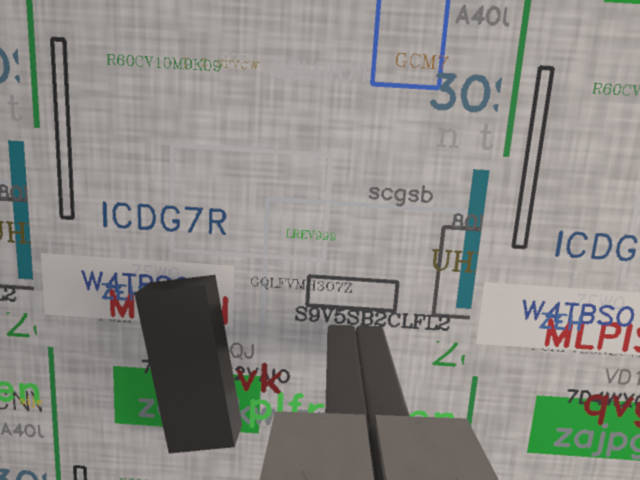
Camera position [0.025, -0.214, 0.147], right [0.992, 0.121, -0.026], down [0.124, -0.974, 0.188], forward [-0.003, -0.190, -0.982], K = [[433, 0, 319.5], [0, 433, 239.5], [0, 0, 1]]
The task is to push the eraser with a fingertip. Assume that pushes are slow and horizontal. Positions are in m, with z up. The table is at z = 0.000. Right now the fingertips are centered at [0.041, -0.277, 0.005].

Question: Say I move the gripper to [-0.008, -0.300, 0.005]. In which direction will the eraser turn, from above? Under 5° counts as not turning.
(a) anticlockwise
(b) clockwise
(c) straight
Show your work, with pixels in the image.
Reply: The push goes from [354, 344] to [211, 389].
In the image, it goes mostly left.
The center of mass is at [192, 363].
The push's line passes below the center of mass.
Pushing left, below the center of mass, turns it clockwise.
Answer: b

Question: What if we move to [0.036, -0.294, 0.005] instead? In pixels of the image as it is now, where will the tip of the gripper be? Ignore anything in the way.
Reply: [334, 388]
